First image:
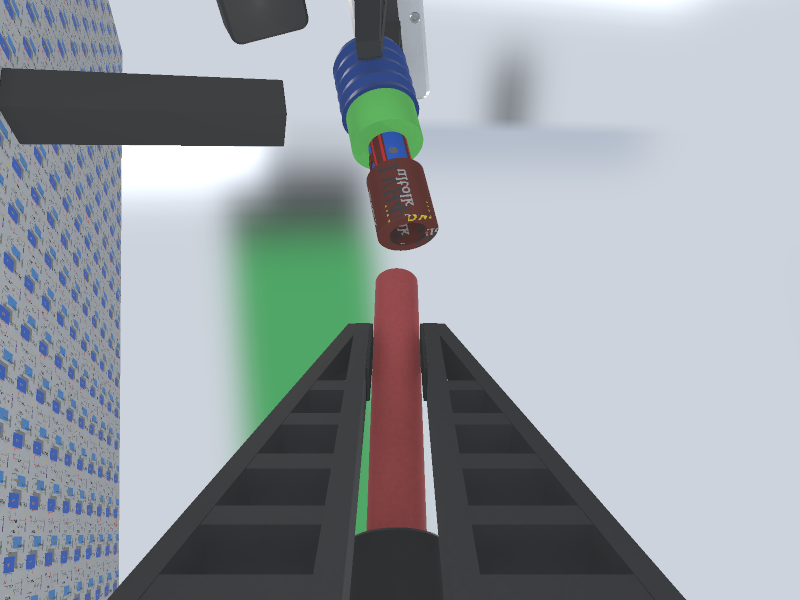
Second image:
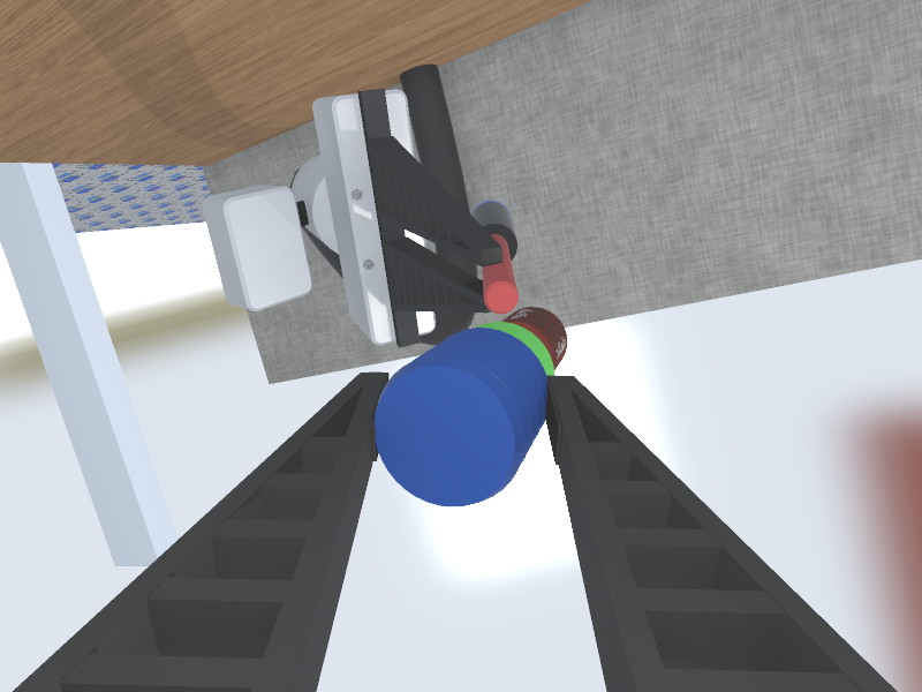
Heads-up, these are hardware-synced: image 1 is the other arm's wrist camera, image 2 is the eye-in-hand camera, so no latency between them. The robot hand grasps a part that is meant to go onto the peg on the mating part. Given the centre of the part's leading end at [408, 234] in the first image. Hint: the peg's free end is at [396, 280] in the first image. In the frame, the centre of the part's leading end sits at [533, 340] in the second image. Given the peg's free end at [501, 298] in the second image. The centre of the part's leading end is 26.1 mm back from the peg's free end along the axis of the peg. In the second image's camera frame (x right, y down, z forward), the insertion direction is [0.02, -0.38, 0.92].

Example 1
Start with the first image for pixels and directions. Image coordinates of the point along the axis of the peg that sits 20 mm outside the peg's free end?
[396, 228]
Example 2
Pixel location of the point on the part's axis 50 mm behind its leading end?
[379, 109]
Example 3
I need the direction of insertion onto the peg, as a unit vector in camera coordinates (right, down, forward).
[0.00, 0.73, -0.69]
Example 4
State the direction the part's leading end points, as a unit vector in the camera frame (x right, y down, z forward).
[0.18, 0.87, -0.45]
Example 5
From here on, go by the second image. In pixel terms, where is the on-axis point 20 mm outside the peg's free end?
[504, 322]
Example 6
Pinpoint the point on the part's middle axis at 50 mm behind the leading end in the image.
[480, 396]
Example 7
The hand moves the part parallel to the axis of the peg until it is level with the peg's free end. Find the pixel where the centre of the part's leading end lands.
[525, 307]
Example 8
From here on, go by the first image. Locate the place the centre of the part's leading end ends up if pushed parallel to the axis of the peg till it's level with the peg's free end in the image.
[409, 300]
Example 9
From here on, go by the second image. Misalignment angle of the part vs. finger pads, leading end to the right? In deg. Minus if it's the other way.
17
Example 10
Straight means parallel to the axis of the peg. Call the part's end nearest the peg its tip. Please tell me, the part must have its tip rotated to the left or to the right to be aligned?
To the left.
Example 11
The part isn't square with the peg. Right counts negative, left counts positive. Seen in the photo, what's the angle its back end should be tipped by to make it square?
-15°
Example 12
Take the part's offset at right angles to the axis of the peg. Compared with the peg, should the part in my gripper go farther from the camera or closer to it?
It should go closer to the camera.
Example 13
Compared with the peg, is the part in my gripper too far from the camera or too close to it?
It's too far from the camera.
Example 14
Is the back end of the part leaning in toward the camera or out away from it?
toward
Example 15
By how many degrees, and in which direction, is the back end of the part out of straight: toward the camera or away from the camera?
12°, toward the camera
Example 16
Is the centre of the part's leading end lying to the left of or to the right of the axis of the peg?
Right
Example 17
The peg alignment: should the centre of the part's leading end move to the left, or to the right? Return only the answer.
Left
